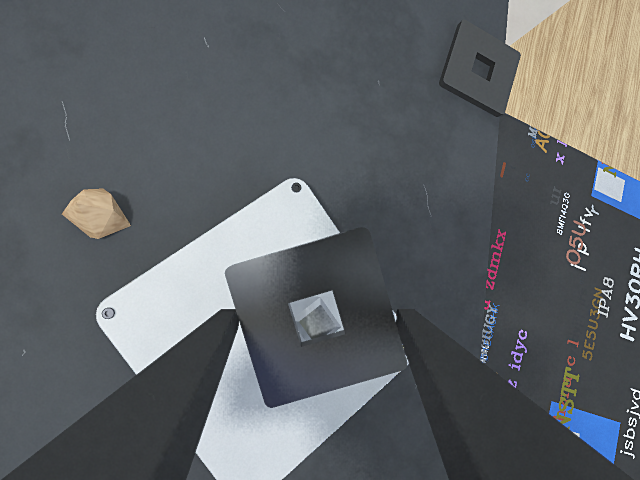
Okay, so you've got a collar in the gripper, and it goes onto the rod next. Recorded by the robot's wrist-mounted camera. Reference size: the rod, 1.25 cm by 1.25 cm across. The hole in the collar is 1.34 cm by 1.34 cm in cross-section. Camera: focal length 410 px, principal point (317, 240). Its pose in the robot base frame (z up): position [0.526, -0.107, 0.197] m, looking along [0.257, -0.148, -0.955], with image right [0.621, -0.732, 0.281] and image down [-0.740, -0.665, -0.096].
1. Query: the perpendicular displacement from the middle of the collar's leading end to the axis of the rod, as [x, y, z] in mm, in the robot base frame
[-0.7, -5.1, 0.0]
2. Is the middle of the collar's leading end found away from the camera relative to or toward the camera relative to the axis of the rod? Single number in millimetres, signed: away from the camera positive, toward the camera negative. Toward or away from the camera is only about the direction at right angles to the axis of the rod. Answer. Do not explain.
-4
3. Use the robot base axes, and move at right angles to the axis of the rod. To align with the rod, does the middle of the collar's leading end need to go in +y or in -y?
-y
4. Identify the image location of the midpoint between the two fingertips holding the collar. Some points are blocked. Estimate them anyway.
(317, 317)
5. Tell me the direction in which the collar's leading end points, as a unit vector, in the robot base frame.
[0.30, -0.11, -0.95]
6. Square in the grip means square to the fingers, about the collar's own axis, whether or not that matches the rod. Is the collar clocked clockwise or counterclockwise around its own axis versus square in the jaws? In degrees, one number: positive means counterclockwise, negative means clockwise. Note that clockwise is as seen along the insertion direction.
16.4
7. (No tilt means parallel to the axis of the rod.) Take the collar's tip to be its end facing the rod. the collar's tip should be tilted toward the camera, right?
yes
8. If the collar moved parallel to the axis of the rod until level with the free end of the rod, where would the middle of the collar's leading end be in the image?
(307, 312)
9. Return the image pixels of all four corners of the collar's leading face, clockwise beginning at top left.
(226, 266), (366, 225), (405, 362), (268, 402)
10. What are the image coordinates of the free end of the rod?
(317, 324)
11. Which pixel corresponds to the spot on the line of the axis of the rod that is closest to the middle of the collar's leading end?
(327, 327)
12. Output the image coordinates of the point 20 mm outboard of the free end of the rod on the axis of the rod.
(337, 331)
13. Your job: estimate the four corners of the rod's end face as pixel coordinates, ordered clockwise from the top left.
(298, 321), (320, 304), (336, 326), (314, 344)
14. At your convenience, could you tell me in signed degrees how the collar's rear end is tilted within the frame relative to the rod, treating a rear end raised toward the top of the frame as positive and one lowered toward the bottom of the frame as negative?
-13.6°
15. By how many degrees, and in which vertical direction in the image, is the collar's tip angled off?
13.6° up
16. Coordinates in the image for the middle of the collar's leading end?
(316, 314)
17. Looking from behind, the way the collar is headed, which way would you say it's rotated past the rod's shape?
Clockwise.
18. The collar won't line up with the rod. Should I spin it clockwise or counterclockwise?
Spin it 18.4° counterclockwise.
